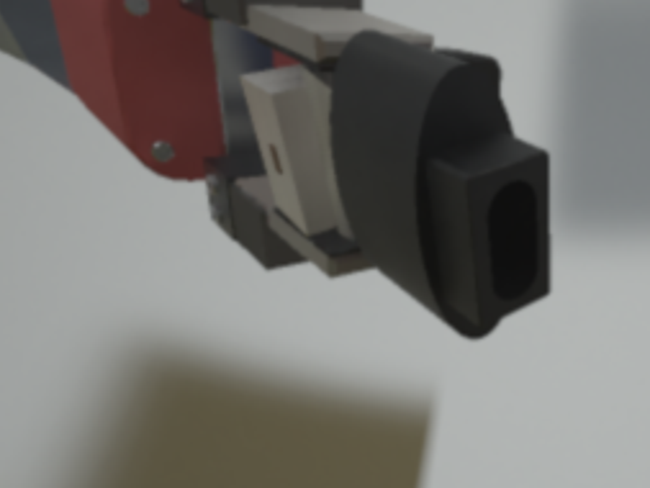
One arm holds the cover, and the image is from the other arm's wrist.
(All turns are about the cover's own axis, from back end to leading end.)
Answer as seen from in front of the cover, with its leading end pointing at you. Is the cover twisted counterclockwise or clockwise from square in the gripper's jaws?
counterclockwise
